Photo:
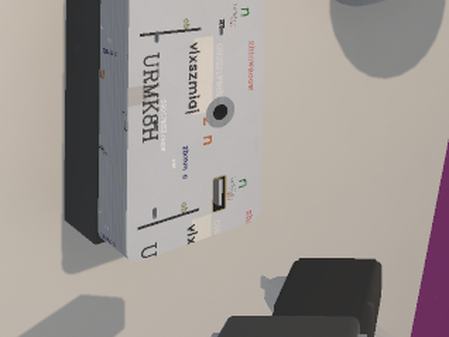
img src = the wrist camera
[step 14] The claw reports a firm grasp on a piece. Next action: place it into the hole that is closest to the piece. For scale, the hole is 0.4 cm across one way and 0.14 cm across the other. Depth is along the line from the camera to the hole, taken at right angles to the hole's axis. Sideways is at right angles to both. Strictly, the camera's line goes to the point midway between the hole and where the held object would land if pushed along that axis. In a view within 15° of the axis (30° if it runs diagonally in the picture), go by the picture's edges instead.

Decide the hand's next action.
It's lined up and straight, so push it straight in.
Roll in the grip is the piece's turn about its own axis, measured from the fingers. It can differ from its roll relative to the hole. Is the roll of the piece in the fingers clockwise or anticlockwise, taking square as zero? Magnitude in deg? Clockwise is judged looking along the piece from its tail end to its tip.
Can't tell exactly from this view: probably between 32 deg clockwise and 6 deg anticlockwise. A closer look or another angle would help.
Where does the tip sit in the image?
(261, 281)
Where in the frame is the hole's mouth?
(154, 213)
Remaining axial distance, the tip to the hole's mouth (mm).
65.7 mm
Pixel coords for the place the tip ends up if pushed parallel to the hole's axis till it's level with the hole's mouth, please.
(154, 213)
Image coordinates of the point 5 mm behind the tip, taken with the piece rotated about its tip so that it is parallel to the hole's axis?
(272, 287)
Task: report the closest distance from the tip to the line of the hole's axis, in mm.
0.0 mm
